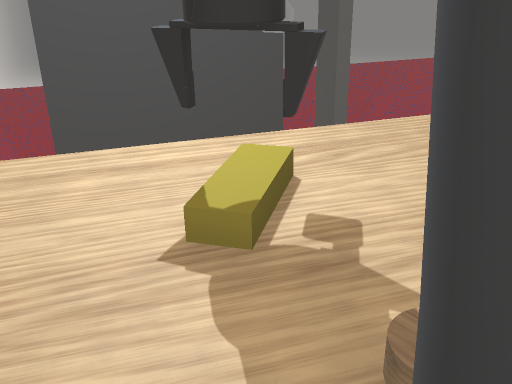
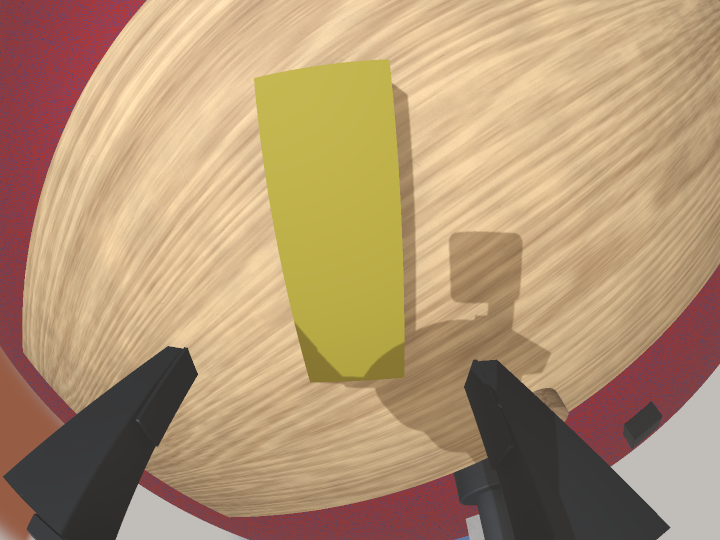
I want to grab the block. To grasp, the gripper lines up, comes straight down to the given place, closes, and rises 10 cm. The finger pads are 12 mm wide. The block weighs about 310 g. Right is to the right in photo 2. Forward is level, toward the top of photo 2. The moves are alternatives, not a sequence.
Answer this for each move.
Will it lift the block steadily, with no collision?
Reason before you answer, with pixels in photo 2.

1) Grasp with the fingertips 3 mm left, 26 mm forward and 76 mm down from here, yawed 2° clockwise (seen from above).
Open fingertips: (247, 220) and (423, 227)
Their height above the table: 22 mm
Way in: clear.
The fingers overlap it by 11 mm from their tips.
Width at the pads: 60 mm
Once gripped, the pads press on it about 10° from head-on.
Weight: about 310 g
Center of mass: (341, 239), 11 mm horizontally from the middle of where it's gripped
The pads can hold that.
Answer: Yes.

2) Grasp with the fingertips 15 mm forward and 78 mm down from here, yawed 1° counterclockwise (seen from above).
Open fingertips: (256, 242) and (426, 244)
Their height above the table: 20 mm
Way in: clear.
The fingers overlap it by 13 mm from their tips.
Width at the pads: 60 mm
Once gripped, the pads press on it about 5° from head-on.
Weight: about 310 g
Center of mass: (341, 239), 1 mm horizontally from the middle of where it's gripped
The pads can hold that.
Answer: Yes.

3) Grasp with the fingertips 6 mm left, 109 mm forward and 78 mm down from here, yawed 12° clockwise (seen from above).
Open fingertips: (239, 48) and (419, 77)
Their height above the table: 20 mm
Way in: clear.
The fingers overlap it by 14 mm from their tips.
They meet a corner or a slope.
That's too steep for friction to hold.
Answer: No.

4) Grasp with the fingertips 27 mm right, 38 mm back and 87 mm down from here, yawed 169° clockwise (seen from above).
Open fingertips: (316, 328) and (457, 307)
Their height above the table: 11 mm
Way in: a finger hits the block at (312, 358).
Answer: No.

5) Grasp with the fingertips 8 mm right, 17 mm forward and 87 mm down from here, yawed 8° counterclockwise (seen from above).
Open fingertips: (276, 243) and (437, 225)
Their height above the table: 11 mm
Way in: clear.
The fingers overlap it by 23 mm from their tips.
Width at the pads: 58 mm
Once gripped, the pads press on it head-on.
Weight: about 310 g
Center of mass: (341, 239), 1 mm horizontally from the middle of where it's gripped
The pads can hold that.
Answer: Yes.

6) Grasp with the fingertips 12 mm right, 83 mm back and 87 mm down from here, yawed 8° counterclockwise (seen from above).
Open fingertips: (300, 374) and (424, 364)
Their height above the table: 11 mm
Way in: clear.
Between the pads: nothing. They close 6 mm to the side of it.
Answer: No.
